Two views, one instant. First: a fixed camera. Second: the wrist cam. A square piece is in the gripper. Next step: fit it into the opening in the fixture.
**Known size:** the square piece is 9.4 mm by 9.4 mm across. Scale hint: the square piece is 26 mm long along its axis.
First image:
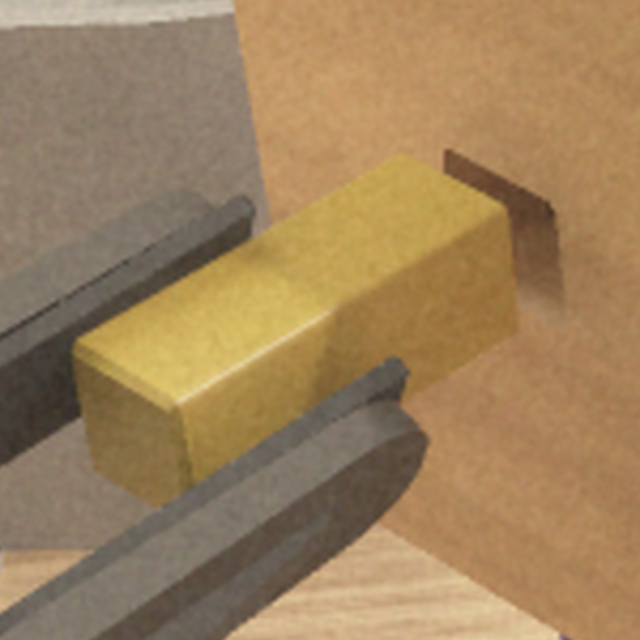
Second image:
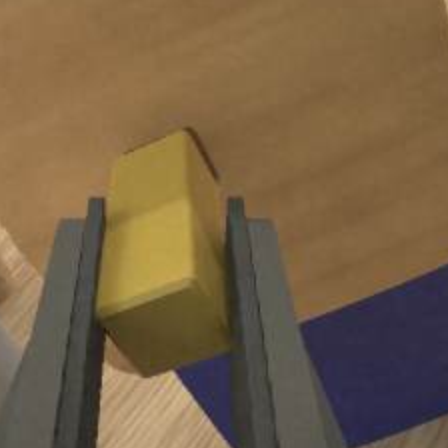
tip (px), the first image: (465, 240)
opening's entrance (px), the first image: (505, 240)
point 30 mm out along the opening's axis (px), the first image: (128, 487)
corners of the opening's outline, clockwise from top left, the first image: (440, 144), (555, 204), (569, 335), (458, 274)
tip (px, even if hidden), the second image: (166, 174)
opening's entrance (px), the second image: (172, 171)
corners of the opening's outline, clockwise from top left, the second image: (117, 155), (192, 124), (225, 187), (153, 215)
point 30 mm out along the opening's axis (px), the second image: (181, 362)
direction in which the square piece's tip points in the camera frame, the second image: [0.00, -0.43, 0.90]
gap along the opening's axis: 3.2 mm
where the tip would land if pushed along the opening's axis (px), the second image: (166, 159)
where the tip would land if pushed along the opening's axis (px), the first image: (503, 215)
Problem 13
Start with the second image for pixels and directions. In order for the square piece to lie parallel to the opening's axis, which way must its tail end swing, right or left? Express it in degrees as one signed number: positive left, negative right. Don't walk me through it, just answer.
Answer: -1
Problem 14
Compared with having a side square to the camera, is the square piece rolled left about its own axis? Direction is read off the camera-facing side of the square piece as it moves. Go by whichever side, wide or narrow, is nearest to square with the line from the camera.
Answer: yes
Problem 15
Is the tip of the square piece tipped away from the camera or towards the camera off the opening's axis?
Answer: away
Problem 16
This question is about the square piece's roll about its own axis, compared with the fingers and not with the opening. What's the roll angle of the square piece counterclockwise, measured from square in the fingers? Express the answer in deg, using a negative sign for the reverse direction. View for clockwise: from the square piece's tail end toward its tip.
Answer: 26
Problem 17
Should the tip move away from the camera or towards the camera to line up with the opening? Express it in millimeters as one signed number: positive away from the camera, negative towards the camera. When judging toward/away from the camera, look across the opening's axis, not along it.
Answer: 1.8
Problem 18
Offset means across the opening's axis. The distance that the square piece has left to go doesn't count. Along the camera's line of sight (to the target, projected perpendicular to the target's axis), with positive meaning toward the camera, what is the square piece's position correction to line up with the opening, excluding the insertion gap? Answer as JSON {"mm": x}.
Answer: {"mm": -1.8}
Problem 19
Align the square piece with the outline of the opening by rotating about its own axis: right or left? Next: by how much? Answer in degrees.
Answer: 1 deg right
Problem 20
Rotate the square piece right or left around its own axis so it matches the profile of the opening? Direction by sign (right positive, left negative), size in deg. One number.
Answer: 1
